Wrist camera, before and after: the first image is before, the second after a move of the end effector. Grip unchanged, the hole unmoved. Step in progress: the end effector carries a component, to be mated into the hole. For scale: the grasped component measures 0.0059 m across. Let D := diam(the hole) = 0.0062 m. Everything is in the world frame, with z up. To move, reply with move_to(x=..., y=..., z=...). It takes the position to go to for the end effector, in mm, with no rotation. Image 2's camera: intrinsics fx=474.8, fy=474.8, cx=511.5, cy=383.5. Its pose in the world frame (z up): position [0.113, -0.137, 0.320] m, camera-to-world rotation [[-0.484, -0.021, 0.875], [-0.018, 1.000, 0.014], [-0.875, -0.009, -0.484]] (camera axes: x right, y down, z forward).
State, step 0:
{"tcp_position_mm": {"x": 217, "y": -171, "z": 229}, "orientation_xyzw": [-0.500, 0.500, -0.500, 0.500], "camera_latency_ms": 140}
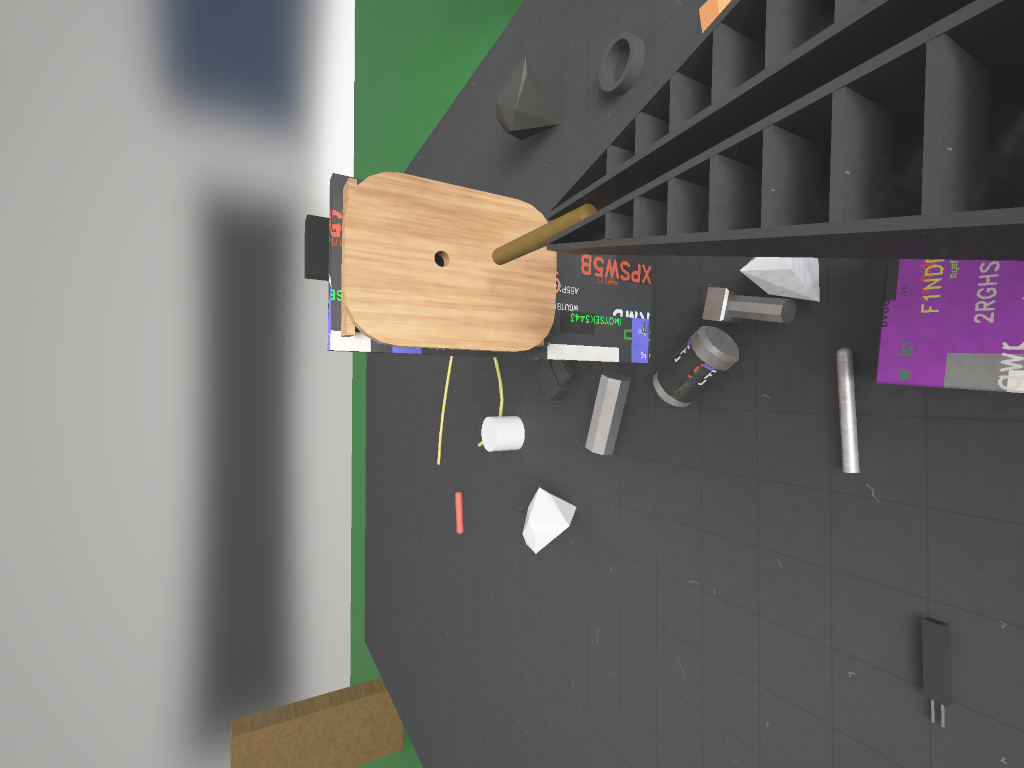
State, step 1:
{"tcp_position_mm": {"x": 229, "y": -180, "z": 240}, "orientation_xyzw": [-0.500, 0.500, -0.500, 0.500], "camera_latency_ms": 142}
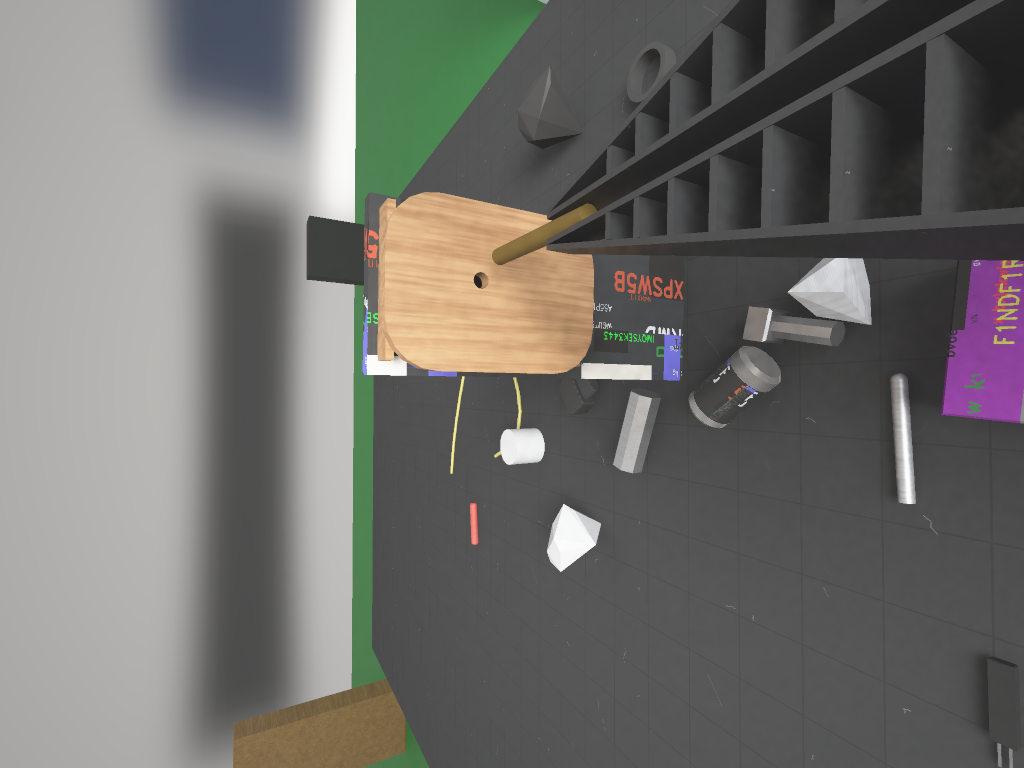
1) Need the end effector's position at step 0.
{"x": 217, "y": -171, "z": 229}

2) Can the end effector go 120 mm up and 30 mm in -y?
move_to(x=229, y=-210, z=360)

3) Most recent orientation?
[-0.500, 0.500, -0.500, 0.500]
